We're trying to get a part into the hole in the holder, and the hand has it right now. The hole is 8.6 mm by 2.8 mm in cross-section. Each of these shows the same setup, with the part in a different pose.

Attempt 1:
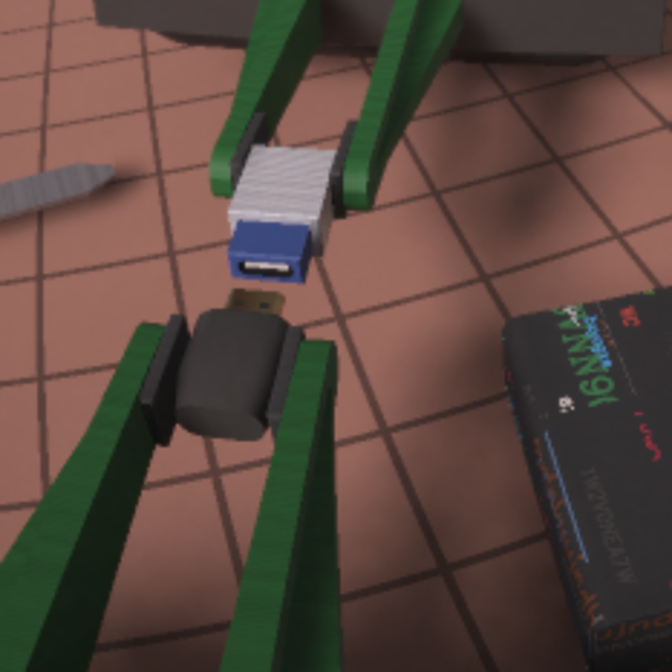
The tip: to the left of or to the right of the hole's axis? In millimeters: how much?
0.0 mm

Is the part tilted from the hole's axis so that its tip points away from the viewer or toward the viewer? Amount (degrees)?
0.0 deg

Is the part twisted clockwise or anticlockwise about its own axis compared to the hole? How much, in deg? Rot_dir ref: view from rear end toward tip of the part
0.0 deg
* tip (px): (257, 295)

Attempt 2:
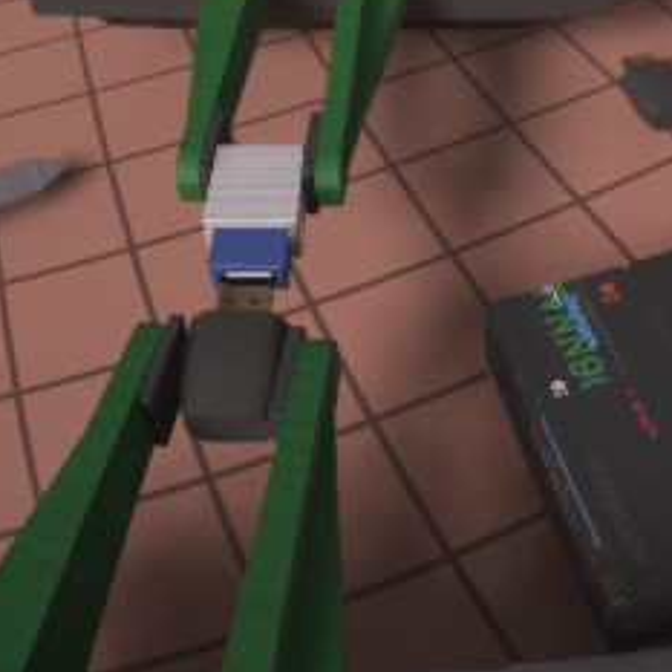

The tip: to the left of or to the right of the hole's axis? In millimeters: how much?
left, 0.1 mm

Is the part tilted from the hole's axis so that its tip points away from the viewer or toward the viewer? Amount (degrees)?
toward, 0.1 deg

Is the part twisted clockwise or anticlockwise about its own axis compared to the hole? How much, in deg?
0.0 deg
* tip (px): (245, 290)

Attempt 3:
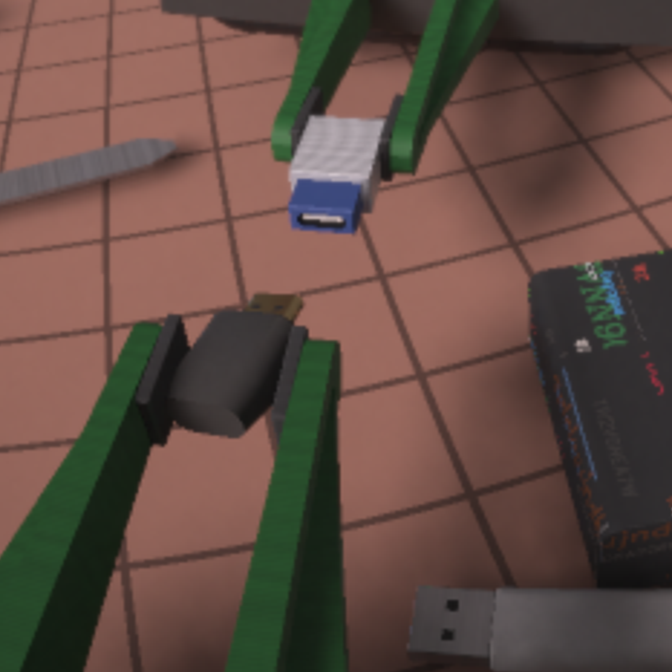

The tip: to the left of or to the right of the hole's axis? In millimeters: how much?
left, 2.4 mm

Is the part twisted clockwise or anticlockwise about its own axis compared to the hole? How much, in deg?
anticlockwise, 13.1 deg
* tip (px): (279, 299)

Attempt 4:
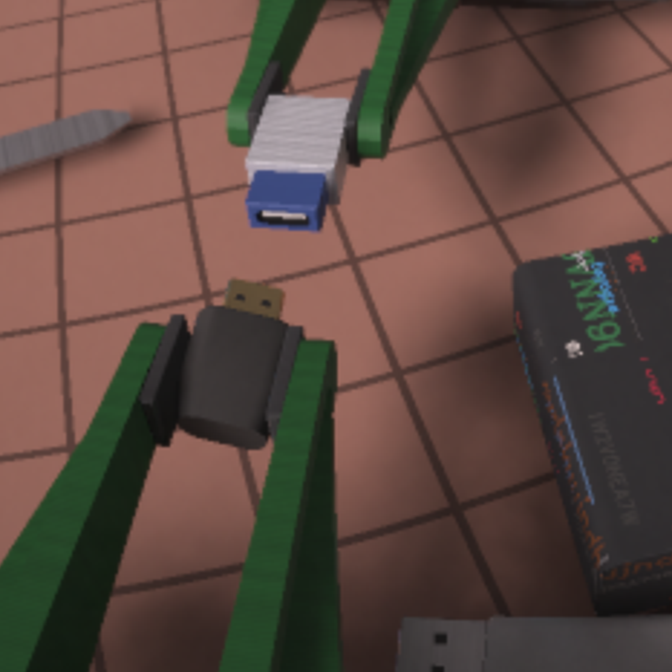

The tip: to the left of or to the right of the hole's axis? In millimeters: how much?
left, 0.9 mm

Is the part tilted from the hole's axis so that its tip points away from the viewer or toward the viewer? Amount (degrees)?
toward, 5.1 deg

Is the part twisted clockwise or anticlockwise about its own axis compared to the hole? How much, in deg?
clockwise, 13.1 deg
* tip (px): (257, 287)
